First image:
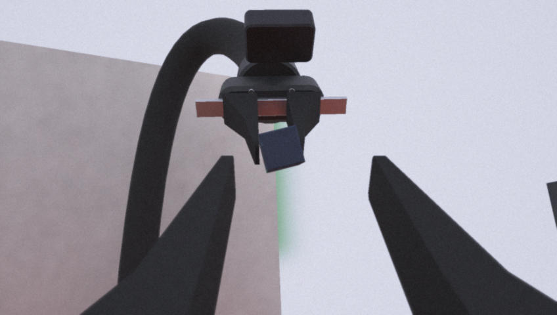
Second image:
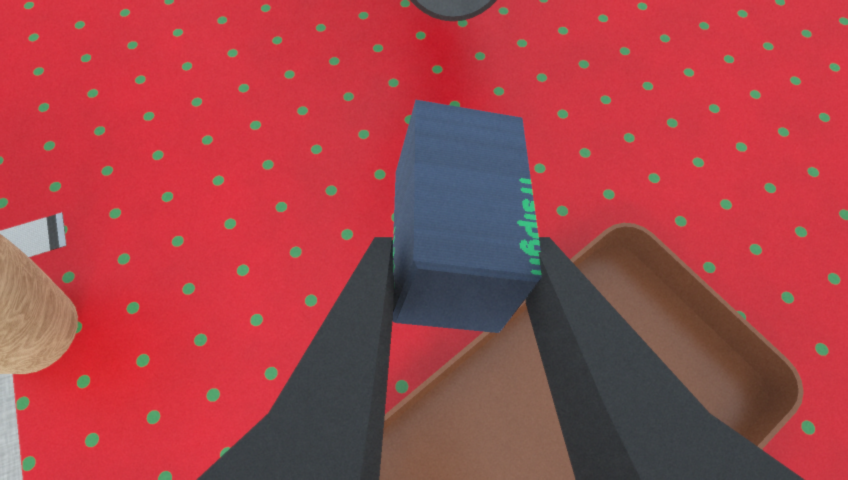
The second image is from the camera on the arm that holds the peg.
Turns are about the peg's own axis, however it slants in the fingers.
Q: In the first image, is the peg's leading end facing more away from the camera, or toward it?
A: toward

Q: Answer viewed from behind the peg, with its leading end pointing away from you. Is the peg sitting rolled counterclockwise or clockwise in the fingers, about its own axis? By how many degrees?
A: clockwise, 12°

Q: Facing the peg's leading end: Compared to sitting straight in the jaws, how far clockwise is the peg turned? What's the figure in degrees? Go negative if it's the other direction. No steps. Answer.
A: -12

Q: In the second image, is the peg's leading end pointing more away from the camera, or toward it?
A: away
